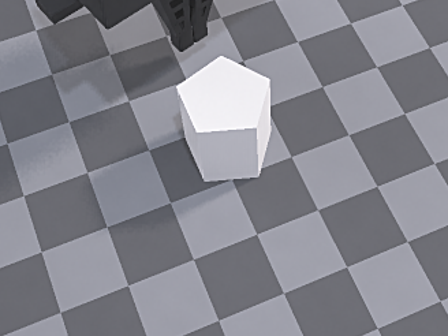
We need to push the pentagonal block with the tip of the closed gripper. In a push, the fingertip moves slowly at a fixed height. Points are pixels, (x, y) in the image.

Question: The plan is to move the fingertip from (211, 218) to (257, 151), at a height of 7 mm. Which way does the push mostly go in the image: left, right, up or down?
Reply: up

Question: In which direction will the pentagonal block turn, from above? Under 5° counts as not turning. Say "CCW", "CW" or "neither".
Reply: CCW
